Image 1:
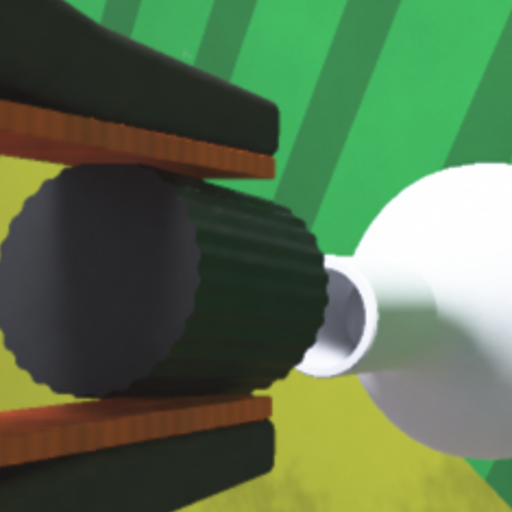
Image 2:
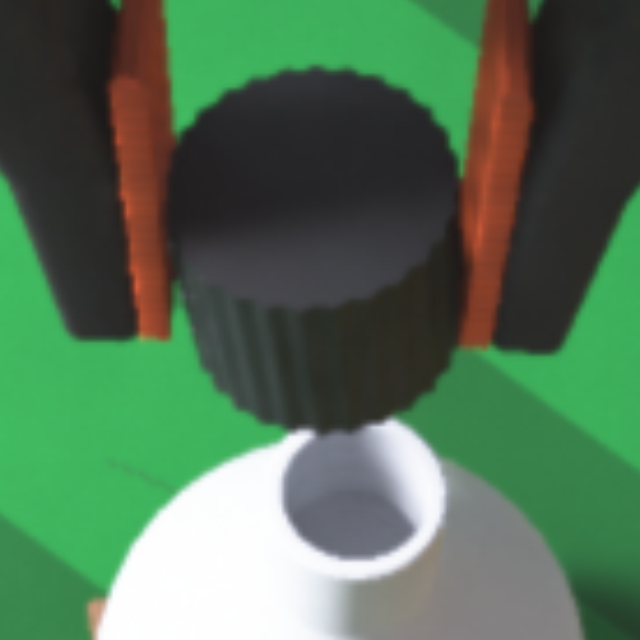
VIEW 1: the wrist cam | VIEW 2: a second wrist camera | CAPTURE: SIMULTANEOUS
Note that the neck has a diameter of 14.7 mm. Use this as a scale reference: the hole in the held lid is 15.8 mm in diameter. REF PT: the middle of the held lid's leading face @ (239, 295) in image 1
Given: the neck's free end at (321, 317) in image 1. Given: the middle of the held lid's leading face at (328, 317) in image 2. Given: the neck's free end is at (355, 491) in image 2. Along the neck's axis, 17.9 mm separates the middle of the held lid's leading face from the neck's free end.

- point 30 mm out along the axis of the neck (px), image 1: (78, 324)
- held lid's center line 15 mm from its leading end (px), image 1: (101, 276)
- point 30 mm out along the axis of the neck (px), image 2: (370, 287)
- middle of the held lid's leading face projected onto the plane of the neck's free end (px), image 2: (324, 434)
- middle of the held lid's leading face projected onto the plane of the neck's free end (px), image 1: (359, 295)
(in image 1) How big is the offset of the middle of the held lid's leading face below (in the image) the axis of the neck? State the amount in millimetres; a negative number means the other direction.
-2.5
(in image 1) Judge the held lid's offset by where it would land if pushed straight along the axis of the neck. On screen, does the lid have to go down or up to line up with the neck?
Down
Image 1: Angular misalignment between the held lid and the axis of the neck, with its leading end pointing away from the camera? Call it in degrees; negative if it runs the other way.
2
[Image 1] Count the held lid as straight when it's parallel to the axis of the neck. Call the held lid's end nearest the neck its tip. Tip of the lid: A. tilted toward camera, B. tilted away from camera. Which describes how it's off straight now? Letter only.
B
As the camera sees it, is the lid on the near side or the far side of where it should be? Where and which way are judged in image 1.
the near side
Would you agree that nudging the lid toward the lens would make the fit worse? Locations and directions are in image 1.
Yes
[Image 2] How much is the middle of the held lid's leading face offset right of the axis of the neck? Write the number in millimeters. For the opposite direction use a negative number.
-2.8
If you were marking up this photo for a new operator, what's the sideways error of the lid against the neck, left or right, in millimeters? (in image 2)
Left, 2.8 mm
